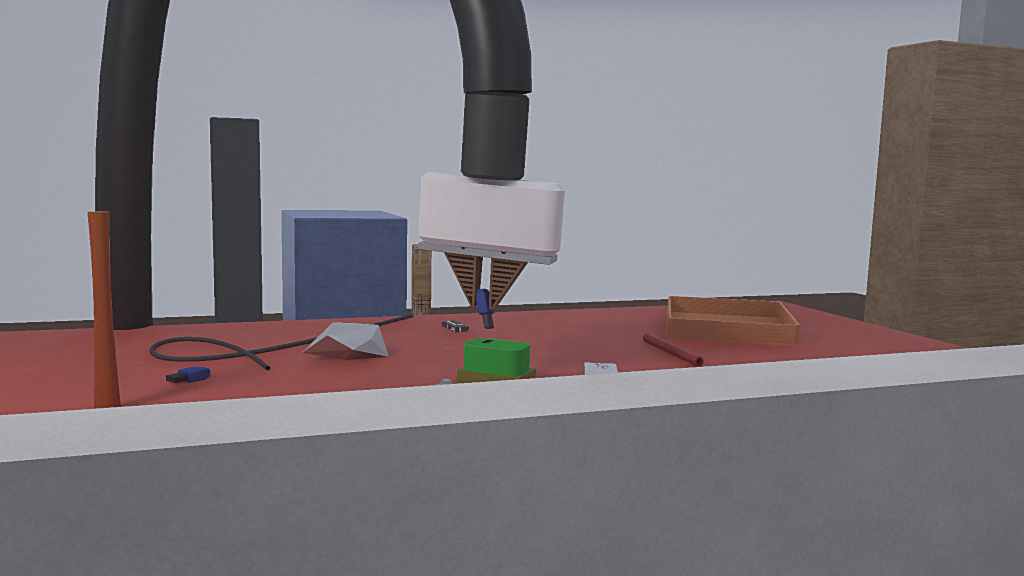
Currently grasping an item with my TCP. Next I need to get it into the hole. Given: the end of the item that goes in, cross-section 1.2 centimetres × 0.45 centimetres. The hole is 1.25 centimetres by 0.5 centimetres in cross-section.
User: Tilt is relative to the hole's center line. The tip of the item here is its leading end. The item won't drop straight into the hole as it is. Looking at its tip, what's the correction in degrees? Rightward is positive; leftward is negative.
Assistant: -11°

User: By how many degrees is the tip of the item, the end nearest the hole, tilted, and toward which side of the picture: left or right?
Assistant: 11° to the right

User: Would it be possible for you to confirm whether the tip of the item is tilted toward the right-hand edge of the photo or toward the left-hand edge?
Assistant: It is tilted toward the right-hand edge.

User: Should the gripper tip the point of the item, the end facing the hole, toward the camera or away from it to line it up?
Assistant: Away from it

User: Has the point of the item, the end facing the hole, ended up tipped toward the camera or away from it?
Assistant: Toward the camera

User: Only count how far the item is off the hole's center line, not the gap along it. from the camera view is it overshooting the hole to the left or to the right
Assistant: to the right

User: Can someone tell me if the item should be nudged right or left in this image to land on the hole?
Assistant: It should be nudged left.

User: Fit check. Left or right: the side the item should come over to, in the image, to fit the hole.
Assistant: Left
